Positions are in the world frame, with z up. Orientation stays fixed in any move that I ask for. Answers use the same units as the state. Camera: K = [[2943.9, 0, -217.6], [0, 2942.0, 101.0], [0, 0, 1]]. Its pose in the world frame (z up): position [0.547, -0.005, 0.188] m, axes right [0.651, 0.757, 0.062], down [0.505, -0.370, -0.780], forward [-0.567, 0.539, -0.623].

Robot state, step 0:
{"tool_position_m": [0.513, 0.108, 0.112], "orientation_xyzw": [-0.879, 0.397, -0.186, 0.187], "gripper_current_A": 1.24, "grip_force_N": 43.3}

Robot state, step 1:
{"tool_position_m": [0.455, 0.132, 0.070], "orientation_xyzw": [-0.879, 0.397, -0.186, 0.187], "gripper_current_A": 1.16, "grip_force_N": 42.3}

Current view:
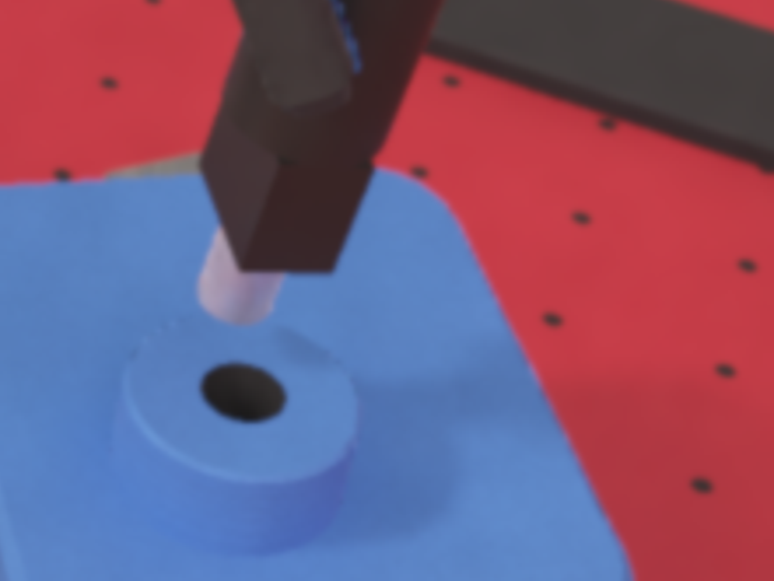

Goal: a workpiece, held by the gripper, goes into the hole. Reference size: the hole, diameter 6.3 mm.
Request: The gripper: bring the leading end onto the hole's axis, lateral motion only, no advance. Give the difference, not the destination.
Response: [0.004, -0.002, 0.000]
